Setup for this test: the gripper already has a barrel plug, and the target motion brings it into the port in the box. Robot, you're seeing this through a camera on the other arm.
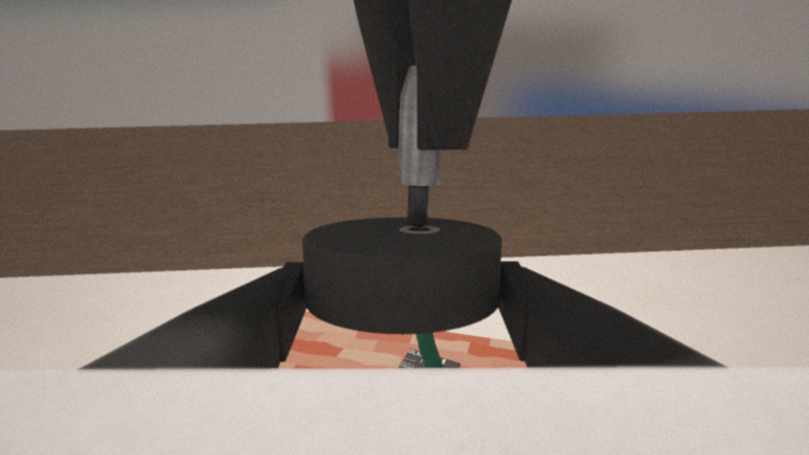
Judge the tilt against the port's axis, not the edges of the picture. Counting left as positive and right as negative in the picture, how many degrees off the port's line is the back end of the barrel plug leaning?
-2°
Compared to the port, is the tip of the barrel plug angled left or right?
Left.
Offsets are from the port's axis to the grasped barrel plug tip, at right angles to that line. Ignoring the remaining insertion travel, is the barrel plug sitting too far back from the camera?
Yes.
